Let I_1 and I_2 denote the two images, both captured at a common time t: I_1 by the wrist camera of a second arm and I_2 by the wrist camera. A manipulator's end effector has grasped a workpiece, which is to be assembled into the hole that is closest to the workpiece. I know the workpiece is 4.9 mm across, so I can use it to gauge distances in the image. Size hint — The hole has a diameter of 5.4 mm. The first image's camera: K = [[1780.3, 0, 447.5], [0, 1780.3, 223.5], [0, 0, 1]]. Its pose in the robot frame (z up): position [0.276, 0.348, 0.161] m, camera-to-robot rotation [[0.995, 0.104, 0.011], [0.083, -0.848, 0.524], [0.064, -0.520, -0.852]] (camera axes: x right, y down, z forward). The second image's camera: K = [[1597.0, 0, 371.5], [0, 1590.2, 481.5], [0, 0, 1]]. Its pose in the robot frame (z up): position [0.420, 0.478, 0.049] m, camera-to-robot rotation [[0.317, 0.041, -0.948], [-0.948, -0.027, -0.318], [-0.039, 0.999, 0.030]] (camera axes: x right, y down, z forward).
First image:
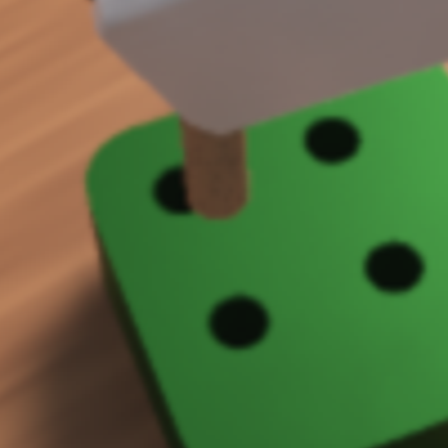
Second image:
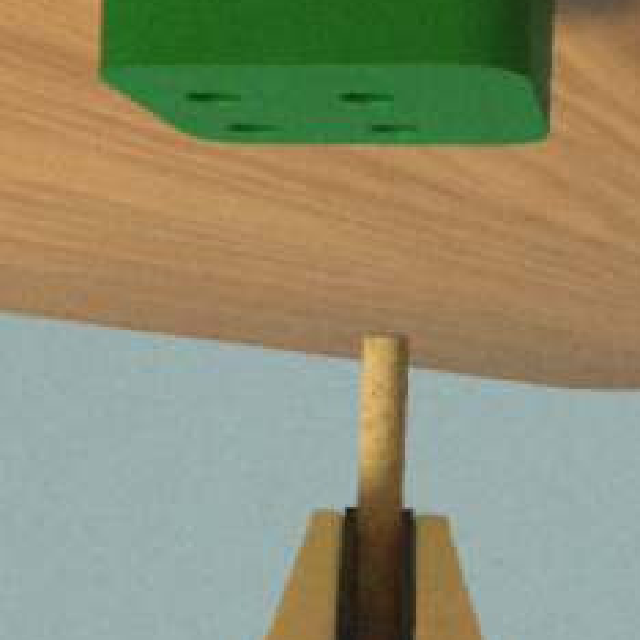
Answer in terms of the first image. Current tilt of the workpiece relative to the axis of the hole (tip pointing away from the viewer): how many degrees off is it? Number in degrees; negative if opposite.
0

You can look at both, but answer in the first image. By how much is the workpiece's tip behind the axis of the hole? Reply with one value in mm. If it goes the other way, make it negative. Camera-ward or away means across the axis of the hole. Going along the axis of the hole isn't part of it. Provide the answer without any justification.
0.0

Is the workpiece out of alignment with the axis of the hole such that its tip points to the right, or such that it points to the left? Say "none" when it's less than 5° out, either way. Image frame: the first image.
none

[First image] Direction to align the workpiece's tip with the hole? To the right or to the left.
right
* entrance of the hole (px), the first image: (238, 322)
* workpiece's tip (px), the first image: (218, 196)
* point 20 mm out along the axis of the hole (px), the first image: (229, 205)
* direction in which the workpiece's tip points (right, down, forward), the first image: [-0.06, 0.52, 0.85]
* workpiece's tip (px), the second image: (386, 335)
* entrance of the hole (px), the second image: (395, 130)
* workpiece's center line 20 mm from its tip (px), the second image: (379, 522)
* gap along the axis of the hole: 21.6 mm
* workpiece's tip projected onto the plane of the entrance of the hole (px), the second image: (394, 131)
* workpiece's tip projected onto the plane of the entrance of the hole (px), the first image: (229, 323)

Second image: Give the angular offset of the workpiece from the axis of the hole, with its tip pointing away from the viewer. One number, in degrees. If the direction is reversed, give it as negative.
0

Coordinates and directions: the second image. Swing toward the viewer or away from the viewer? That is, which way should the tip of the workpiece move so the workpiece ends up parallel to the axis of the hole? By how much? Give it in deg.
0°
